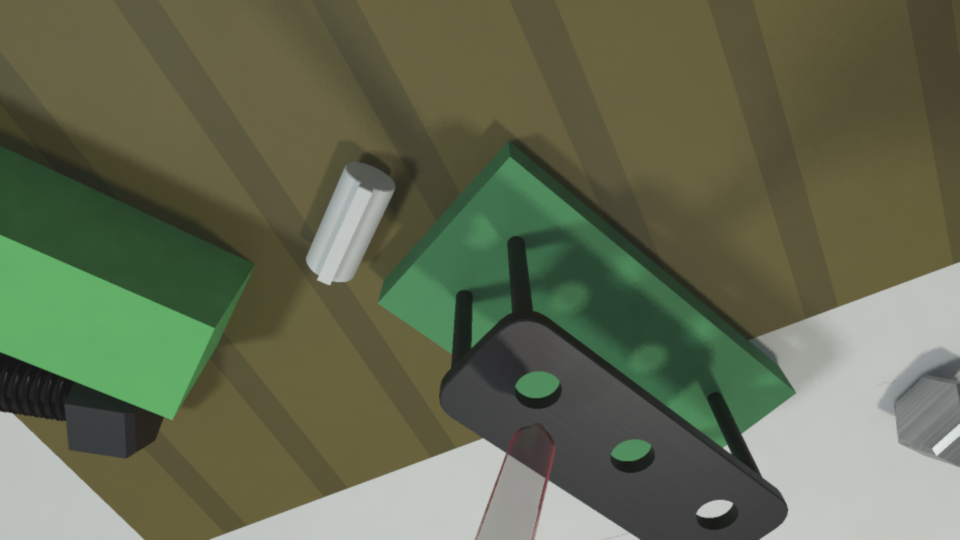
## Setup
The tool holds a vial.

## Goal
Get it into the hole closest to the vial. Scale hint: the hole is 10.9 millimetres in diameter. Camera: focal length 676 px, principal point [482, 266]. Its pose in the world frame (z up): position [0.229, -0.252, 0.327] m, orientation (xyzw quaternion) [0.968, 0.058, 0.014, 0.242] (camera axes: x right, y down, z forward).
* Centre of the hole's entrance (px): [538, 390]
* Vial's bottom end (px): [538, 427]
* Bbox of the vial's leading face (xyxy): [533, 422, 543, 432]
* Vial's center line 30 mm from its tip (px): [515, 504]
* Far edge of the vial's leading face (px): [538, 432]
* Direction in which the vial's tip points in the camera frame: [0.22, -0.24, 0.95]
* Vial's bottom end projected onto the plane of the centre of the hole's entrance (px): [535, 405]
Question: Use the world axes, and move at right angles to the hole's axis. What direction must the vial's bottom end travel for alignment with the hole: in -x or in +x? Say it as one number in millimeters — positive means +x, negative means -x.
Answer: -0.2
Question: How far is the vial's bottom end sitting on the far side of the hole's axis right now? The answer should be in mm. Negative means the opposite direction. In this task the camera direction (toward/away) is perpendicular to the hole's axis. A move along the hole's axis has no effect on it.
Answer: 4.4
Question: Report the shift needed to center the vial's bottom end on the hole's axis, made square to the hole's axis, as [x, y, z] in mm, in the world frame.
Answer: [-0.2, 4.5, 0.0]
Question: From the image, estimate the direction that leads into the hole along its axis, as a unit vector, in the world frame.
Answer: [0.00, 0.00, -1.00]
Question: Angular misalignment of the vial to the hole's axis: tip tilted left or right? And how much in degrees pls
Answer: Right, 11 degrees
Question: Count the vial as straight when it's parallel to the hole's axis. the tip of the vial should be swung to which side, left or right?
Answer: left
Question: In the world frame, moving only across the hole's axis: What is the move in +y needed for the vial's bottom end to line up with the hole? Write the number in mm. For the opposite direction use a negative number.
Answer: 4.5
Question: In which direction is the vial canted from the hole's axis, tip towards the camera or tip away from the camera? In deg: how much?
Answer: Away, 15 degrees
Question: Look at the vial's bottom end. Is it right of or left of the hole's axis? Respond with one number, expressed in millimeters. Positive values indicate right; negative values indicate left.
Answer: -0.9
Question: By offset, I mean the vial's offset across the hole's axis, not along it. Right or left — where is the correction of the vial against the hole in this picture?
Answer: Right
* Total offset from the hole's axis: 4.5 mm
